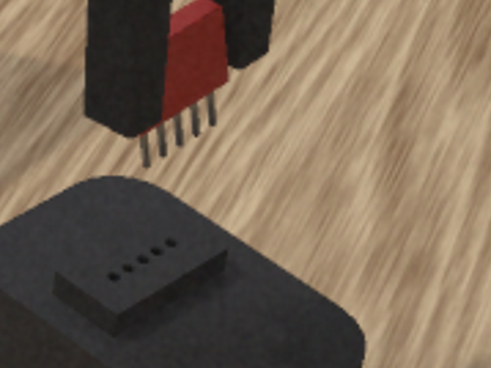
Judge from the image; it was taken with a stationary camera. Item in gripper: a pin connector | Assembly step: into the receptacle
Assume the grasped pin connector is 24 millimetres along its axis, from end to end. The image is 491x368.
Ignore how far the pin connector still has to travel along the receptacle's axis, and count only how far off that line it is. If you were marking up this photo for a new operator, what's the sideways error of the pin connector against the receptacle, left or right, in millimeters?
Right, 2.7 mm
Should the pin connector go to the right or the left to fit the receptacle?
It should go to the left.
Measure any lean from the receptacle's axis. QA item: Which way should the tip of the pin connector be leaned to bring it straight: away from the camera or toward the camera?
The tip should be leaned 7° toward the camera.
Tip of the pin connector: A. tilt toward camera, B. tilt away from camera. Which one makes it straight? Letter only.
A
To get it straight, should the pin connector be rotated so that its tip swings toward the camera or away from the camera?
Toward the camera
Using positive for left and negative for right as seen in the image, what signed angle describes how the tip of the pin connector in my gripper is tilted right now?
-12°
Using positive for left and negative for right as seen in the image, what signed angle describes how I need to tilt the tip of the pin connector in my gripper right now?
12°
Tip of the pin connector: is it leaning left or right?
Right.
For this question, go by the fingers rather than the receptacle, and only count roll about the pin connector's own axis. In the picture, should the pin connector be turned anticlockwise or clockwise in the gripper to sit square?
anticlockwise
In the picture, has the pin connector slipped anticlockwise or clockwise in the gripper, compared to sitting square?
clockwise
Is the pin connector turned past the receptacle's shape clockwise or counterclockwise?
clockwise
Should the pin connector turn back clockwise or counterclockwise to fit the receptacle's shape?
counterclockwise
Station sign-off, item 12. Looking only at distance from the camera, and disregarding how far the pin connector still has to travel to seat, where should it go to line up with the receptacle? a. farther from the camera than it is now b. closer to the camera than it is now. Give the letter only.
b
